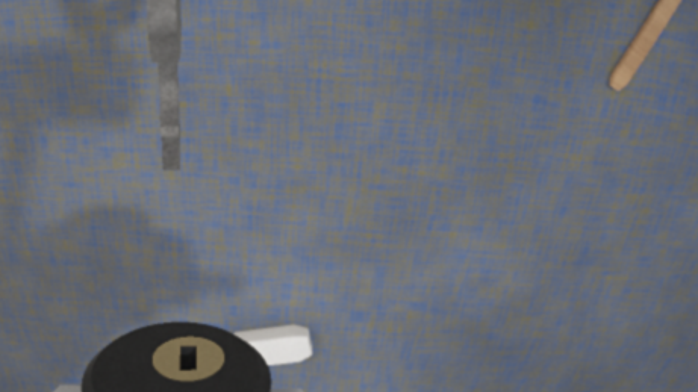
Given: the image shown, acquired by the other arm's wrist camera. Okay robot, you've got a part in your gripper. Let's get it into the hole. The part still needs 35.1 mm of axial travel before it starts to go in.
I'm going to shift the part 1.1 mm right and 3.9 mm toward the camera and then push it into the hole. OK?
Yes. It's already straight, so go ahead.

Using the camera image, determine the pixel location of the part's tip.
(172, 167)

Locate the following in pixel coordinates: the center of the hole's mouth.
(188, 358)

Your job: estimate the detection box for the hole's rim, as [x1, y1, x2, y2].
[179, 345, 197, 370]

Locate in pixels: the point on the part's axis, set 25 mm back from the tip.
(166, 11)

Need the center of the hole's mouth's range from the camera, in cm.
11.6 cm

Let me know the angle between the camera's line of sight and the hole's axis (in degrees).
52°

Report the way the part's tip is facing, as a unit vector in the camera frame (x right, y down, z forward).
[0.00, 0.90, 0.43]

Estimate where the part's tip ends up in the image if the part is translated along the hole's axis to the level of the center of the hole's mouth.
(181, 345)
